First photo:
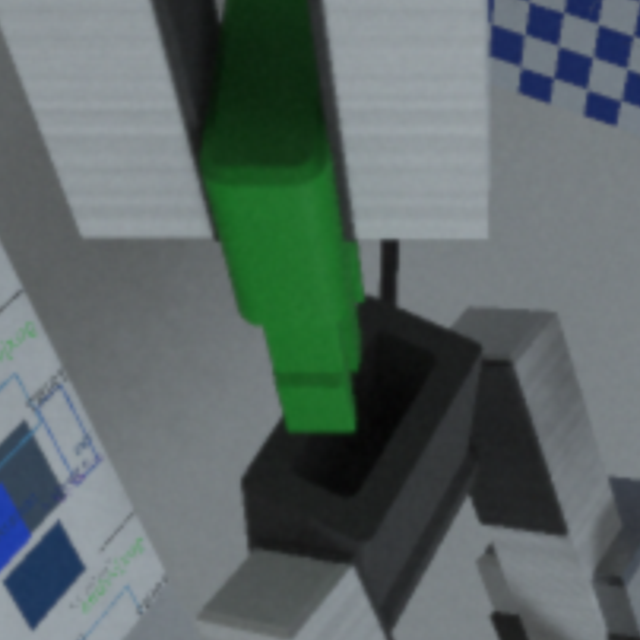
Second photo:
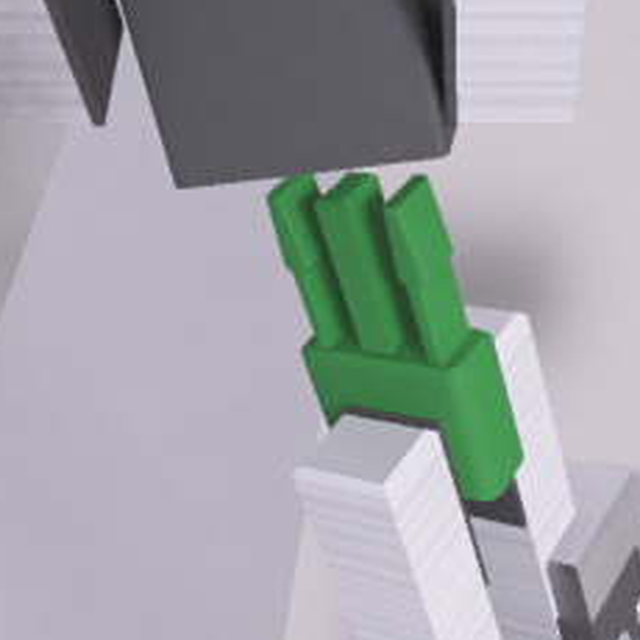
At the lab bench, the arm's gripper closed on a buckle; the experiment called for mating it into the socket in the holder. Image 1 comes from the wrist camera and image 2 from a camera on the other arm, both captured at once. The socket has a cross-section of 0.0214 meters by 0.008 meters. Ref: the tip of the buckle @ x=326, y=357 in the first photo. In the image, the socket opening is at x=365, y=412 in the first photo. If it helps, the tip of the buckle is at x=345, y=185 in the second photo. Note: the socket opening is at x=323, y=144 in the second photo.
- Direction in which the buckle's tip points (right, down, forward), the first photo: [0.01, 0.52, 0.85]
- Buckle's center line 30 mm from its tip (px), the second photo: x=410, y=392
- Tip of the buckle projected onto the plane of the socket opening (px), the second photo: x=331, y=127
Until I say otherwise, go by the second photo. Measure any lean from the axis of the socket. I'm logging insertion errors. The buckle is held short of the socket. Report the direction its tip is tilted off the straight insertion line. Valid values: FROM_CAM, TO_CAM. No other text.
TO_CAM
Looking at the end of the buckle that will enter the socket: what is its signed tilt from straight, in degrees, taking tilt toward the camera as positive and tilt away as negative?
4°
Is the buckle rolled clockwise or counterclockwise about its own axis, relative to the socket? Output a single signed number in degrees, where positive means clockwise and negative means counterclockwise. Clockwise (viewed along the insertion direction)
-24
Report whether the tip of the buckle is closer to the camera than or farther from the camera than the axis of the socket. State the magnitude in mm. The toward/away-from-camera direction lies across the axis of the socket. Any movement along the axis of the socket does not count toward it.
Farther, 5 mm
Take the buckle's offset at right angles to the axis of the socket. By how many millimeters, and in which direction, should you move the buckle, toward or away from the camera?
5 mm toward the camera
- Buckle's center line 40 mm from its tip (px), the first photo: x=276, y=83
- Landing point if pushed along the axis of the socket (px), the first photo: x=327, y=393
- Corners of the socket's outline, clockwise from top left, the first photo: x=378, y=328, x=441, y=356, x=352, y=502, x=286, y=471
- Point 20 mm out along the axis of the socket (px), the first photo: x=369, y=302
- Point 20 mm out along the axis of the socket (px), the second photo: x=361, y=306
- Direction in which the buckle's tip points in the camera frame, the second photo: [-0.22, -0.82, -0.53]
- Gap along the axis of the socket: 7 mm
